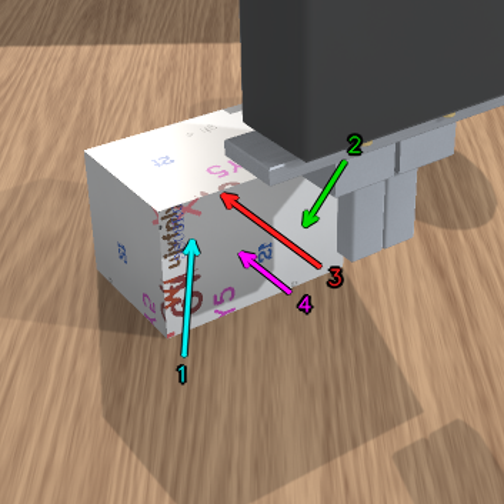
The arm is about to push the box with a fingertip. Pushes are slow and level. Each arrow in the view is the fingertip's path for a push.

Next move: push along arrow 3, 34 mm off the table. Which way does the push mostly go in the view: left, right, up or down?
left

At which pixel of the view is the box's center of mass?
[217, 210]

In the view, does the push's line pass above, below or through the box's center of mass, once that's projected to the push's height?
Through it

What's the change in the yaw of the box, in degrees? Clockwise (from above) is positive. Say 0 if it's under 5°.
0
